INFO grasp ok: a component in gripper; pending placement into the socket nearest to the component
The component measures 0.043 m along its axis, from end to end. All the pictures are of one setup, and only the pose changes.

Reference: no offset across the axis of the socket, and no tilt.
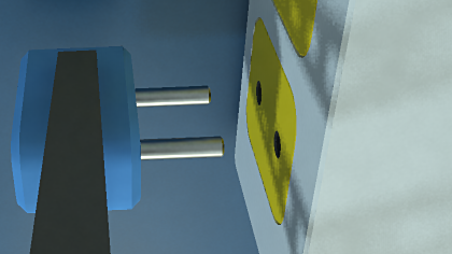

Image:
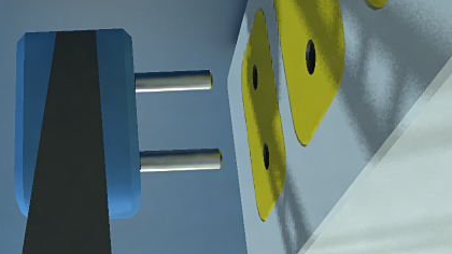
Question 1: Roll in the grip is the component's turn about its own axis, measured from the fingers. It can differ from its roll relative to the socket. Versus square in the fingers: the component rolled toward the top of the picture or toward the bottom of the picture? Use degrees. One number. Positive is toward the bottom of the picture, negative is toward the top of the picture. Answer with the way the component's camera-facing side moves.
28
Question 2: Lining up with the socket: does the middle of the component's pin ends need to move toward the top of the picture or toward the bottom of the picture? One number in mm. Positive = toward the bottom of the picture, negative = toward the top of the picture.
0
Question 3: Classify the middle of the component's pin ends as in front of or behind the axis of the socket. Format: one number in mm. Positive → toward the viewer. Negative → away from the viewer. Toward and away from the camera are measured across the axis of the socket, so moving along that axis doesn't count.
0
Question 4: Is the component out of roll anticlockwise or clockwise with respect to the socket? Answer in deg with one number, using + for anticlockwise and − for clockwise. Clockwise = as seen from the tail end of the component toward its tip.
0
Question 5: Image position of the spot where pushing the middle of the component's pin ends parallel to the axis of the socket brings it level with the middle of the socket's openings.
[260, 116]

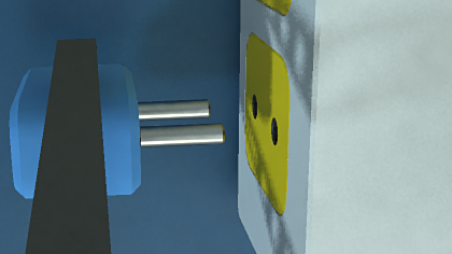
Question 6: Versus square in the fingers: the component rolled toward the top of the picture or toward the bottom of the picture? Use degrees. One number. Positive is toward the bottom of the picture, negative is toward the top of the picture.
-20
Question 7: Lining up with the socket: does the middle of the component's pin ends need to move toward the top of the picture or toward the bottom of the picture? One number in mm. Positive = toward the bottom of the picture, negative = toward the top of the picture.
0
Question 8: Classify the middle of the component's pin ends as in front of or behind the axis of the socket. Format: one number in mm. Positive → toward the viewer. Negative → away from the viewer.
0
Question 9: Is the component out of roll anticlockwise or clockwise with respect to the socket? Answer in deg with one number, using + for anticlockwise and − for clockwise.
0
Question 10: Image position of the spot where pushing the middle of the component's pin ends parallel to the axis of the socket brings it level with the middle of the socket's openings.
[264, 118]
